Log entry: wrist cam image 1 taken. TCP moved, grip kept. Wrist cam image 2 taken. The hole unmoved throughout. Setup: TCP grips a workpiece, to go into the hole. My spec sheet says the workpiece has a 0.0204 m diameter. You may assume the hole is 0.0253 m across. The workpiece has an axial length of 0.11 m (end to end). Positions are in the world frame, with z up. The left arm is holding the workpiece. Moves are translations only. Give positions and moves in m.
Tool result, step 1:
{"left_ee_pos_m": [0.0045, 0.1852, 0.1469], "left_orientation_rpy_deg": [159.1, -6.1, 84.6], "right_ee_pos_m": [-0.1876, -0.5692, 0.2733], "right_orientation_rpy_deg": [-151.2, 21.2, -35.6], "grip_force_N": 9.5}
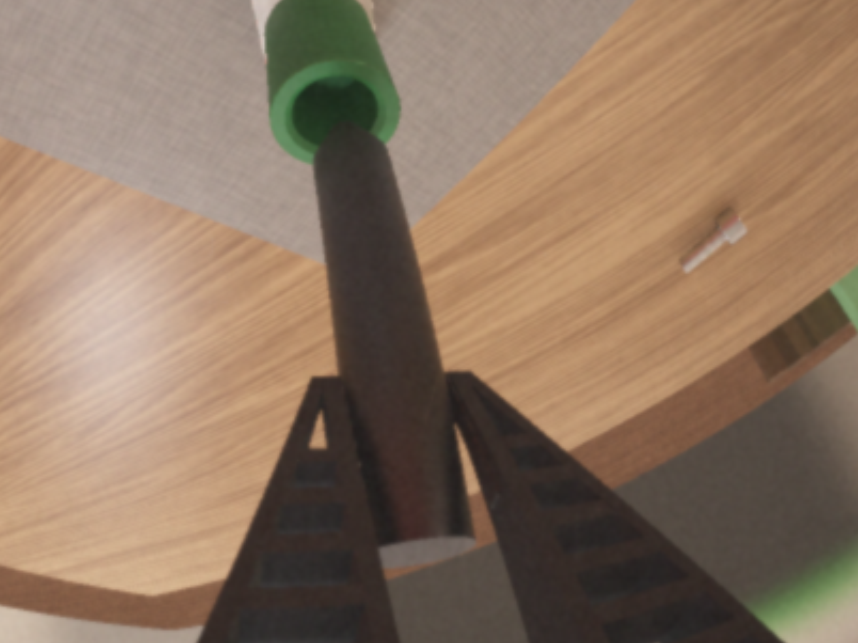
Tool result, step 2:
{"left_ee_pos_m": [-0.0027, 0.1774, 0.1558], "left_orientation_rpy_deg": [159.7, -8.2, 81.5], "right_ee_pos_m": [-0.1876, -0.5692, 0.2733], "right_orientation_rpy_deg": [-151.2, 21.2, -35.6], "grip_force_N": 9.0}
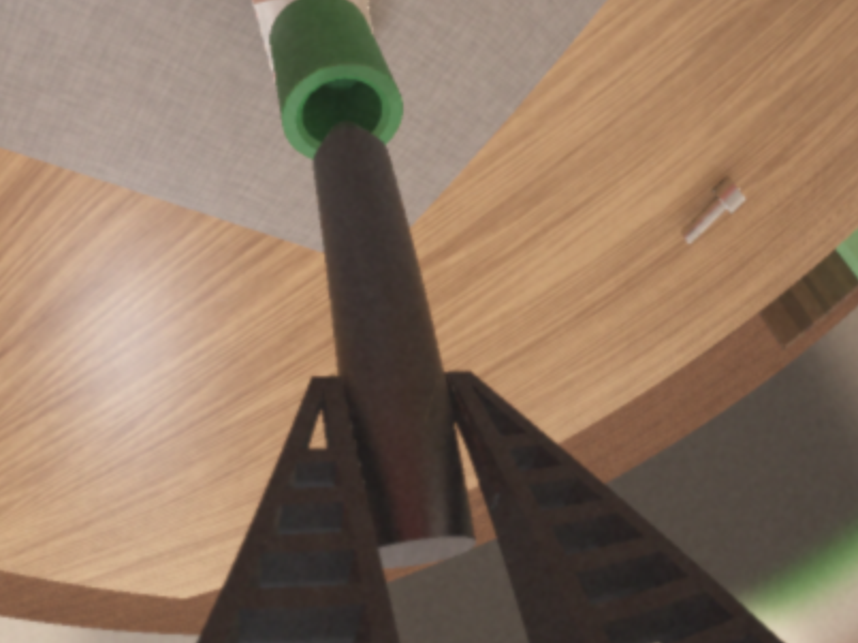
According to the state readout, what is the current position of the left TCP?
[-0.0027, 0.1774, 0.1558]

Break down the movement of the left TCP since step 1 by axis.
[-0.0072, -0.0078, 0.0089]

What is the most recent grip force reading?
9.0 N

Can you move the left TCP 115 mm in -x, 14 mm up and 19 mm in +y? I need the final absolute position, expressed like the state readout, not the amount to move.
[-0.1177, 0.1964, 0.1698]
